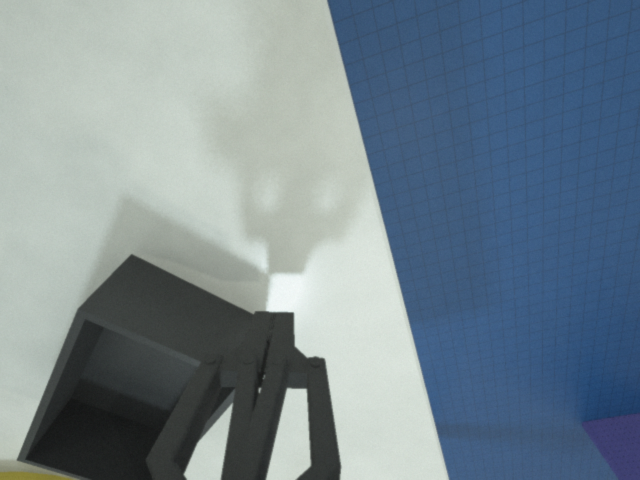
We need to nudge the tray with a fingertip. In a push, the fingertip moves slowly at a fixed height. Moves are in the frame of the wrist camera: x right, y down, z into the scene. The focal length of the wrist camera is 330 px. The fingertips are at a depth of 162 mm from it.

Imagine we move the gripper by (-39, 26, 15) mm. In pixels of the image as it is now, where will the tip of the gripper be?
(206, 360)

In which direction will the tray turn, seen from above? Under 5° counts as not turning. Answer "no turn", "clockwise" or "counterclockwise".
no turn

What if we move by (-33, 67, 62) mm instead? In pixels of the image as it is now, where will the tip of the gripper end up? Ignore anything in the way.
(239, 396)

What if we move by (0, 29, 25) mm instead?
(280, 359)

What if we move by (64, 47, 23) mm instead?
(395, 394)
